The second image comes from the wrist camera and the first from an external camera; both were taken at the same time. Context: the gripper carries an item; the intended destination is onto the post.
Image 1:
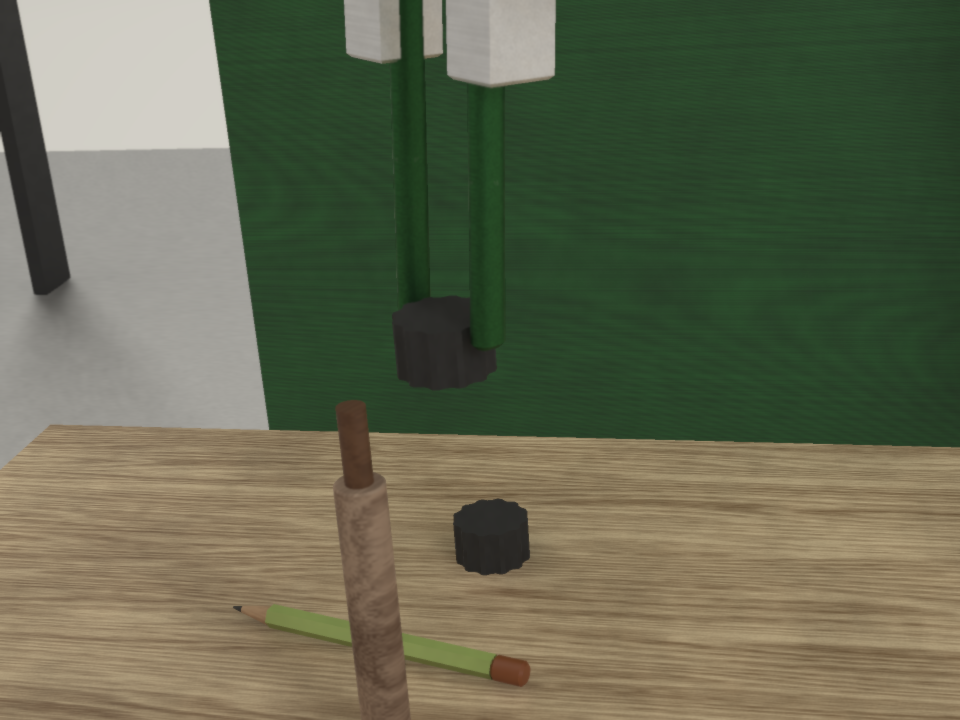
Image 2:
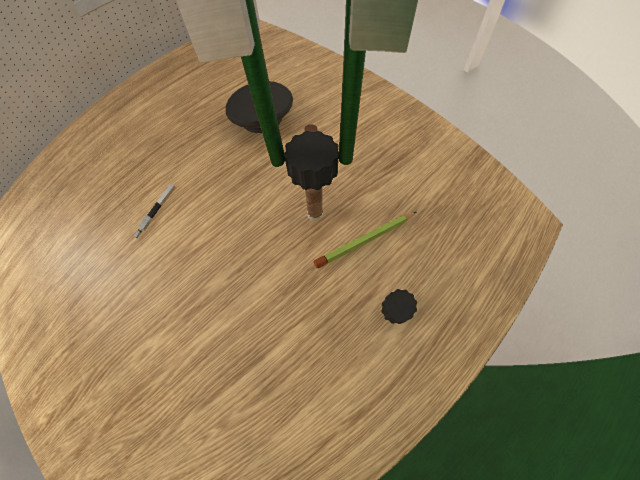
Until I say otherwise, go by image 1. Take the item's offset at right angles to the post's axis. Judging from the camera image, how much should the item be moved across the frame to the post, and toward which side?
26.9 mm toward the left
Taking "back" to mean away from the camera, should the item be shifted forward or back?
forward
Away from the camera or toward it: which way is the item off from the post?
away
